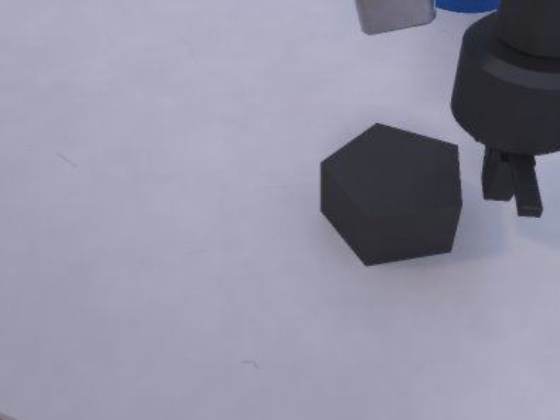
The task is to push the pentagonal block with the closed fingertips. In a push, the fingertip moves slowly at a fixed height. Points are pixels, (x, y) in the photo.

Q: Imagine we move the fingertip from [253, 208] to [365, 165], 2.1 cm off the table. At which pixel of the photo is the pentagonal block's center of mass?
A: [394, 193]

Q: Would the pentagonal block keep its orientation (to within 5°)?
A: No.
